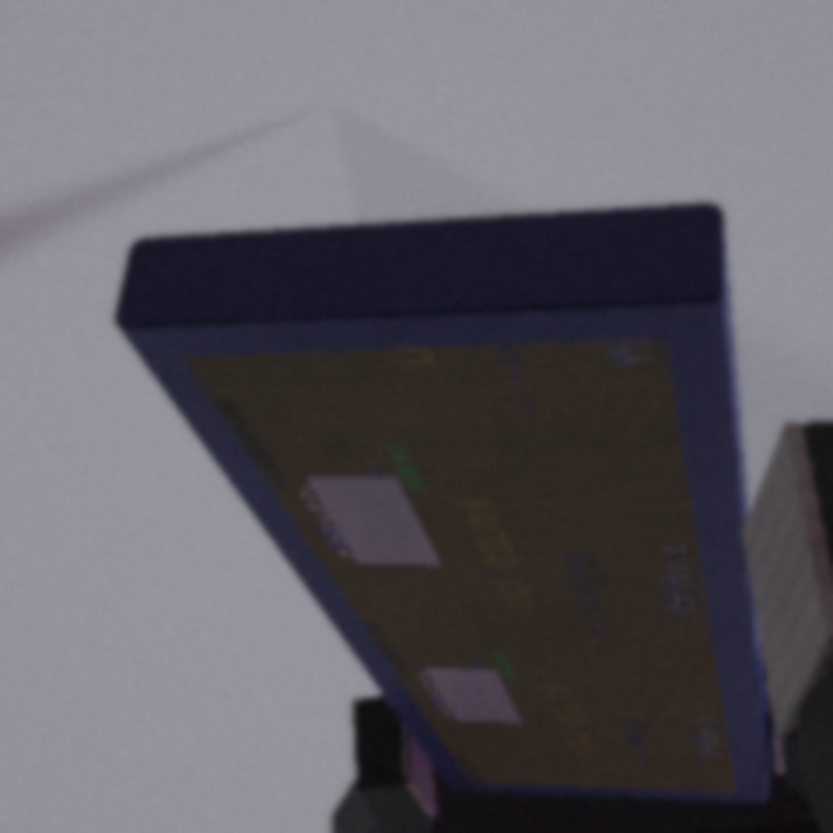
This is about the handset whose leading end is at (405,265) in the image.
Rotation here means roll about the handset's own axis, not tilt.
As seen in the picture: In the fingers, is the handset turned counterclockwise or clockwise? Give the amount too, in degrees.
Clockwise, 9.7°
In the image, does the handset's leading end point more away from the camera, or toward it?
Toward
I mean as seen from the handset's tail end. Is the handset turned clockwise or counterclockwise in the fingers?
Counterclockwise
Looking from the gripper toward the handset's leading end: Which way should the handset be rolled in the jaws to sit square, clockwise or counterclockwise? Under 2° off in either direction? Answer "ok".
Clockwise
